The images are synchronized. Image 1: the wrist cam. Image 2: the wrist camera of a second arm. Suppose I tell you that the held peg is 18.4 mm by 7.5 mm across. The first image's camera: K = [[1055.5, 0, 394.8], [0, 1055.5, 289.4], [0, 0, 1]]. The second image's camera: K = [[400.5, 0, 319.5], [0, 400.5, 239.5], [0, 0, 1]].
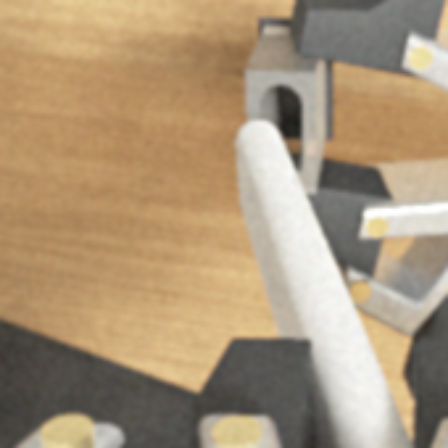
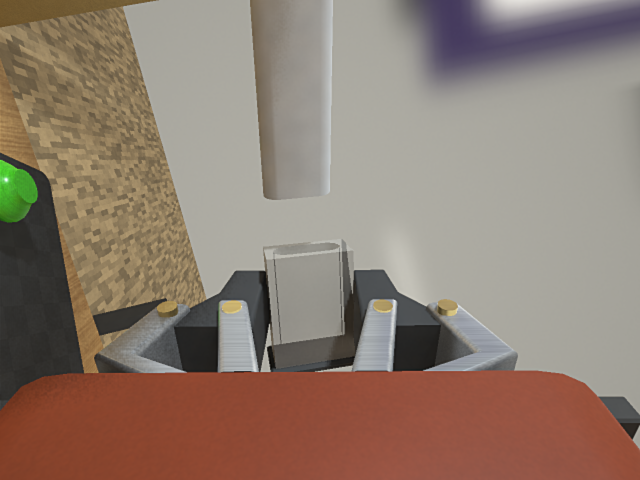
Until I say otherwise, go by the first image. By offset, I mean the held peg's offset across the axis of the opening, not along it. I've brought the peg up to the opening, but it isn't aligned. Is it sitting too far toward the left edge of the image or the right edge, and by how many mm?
The left edge, 2 mm
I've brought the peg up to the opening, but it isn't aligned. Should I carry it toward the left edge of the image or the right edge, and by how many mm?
The right edge, 2 mm
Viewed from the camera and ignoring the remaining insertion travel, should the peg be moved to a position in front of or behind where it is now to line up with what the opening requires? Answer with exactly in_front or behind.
in_front
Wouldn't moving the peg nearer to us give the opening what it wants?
Yes
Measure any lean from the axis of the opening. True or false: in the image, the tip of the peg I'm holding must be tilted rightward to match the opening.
True
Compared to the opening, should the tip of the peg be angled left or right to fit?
Right.
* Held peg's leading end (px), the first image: (259, 171)
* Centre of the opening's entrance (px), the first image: (281, 133)
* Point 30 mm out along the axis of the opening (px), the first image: (263, 196)
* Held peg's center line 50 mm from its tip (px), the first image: (308, 309)
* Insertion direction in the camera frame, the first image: [0.00, -0.47, 0.88]
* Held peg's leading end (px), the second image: (296, 192)
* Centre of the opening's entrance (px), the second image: (306, 248)
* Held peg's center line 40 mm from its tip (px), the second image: (292, 28)
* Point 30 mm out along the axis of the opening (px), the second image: (300, 138)
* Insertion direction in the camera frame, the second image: [0.05, 0.96, 0.27]
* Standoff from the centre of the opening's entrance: 16 mm
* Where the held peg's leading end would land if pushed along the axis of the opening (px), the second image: (300, 246)
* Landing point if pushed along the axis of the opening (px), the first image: (269, 140)
